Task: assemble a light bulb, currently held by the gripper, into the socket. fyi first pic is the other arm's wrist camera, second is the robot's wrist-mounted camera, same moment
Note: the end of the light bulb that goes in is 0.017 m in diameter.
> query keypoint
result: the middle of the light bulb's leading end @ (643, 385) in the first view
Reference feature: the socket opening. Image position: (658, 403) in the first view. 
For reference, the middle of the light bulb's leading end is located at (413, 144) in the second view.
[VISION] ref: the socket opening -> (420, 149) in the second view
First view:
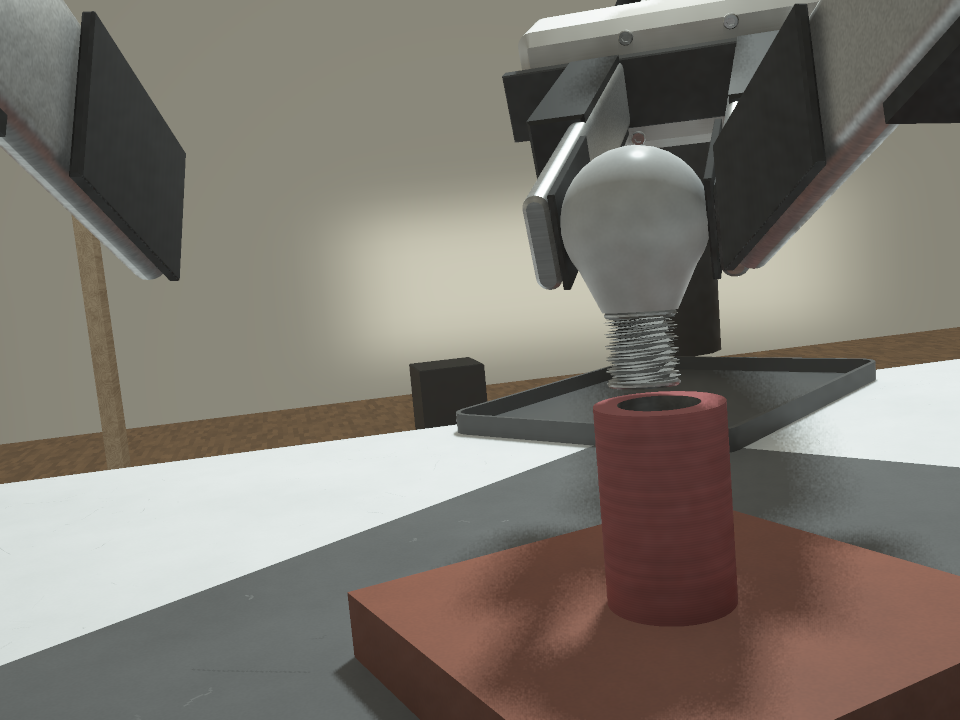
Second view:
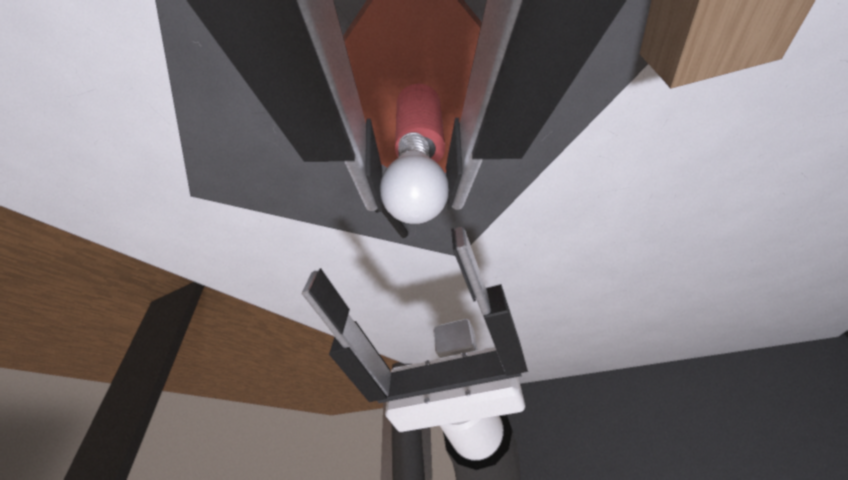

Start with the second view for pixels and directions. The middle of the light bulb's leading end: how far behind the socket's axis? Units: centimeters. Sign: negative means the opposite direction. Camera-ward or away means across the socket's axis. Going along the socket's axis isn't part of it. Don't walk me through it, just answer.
-0.6

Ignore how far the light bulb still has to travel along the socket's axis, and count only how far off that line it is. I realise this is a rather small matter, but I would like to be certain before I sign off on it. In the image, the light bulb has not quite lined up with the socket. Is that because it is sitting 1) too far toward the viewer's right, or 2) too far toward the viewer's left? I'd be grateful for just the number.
2

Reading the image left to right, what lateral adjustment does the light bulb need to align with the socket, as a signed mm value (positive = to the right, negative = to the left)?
+4 mm

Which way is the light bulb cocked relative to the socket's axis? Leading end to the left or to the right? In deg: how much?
0 degrees

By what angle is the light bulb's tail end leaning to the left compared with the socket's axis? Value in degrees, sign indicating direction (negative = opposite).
0

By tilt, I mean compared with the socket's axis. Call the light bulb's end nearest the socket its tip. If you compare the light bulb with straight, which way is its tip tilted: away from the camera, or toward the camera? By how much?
Away from the camera, 4 degrees

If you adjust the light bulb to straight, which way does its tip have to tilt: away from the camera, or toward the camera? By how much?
Toward the camera, 4 degrees
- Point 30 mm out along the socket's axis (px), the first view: (649, 267)
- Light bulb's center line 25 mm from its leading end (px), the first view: (637, 275)
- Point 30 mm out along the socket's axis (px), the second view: (421, 186)
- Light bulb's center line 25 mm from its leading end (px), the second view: (414, 173)
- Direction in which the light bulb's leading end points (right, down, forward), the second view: [-0.04, -0.77, 0.63]
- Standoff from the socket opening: 0.3 cm
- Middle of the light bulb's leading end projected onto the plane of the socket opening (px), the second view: (413, 141)
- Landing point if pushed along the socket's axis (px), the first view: (644, 398)

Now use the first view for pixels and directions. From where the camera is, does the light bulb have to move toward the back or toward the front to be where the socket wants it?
front

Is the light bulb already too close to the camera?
No

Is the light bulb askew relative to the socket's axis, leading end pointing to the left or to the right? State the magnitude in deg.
Left, 1 degree

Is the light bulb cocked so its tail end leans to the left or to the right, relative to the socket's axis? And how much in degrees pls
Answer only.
Right, 1 degree
